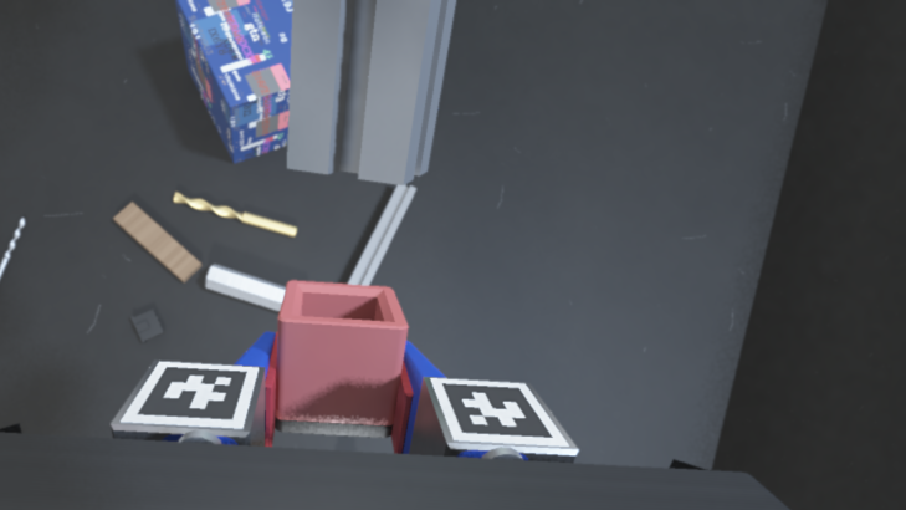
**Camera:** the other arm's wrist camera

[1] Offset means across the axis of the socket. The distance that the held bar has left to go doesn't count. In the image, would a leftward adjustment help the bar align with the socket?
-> Yes
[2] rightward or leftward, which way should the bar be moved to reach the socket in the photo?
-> leftward
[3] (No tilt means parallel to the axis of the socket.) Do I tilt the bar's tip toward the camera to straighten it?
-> Yes.
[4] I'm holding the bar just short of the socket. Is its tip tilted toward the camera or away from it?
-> Away from the camera.
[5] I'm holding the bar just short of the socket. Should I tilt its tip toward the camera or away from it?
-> Toward the camera.
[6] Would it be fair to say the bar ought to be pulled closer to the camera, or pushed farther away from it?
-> pushed
